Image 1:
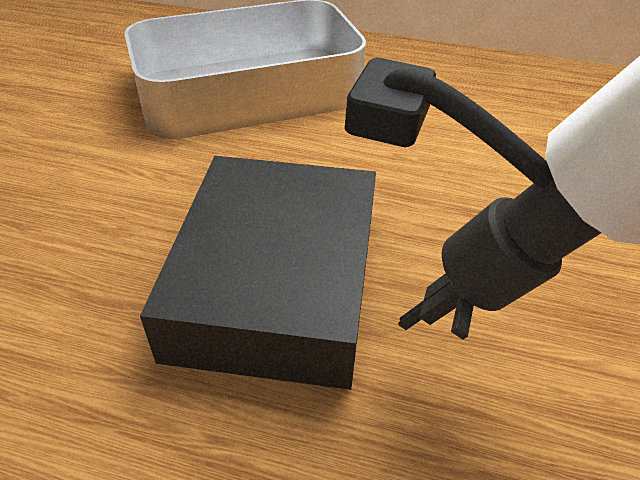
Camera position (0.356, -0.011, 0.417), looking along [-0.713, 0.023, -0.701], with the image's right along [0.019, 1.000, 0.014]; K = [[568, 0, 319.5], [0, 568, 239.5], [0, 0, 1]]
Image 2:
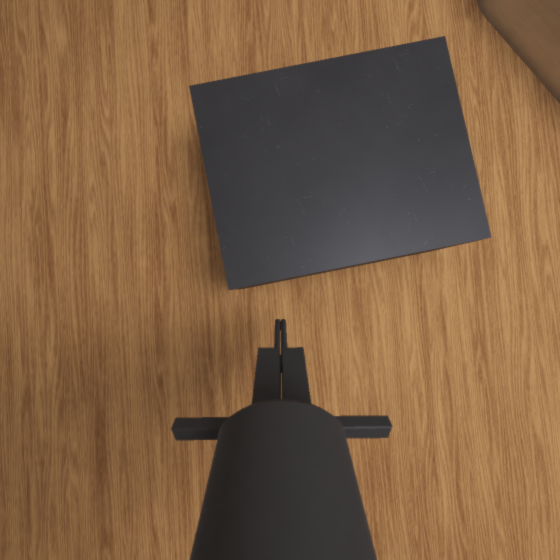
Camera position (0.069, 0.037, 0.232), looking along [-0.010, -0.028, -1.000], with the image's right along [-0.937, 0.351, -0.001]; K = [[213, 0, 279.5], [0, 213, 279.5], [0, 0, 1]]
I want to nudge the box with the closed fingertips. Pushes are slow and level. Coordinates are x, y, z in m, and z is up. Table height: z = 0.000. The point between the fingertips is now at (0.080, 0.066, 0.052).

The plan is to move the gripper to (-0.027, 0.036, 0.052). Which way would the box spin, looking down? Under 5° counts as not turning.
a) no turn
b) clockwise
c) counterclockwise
c

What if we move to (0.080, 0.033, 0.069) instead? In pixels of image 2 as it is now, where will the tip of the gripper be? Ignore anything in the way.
(265, 286)

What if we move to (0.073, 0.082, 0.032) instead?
(292, 332)

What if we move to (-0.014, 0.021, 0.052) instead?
(364, 234)

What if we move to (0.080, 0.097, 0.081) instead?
(295, 370)

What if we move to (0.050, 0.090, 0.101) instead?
(340, 357)

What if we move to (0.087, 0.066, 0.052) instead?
(272, 326)

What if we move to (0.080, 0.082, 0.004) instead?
(285, 328)

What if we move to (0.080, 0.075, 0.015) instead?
(283, 324)
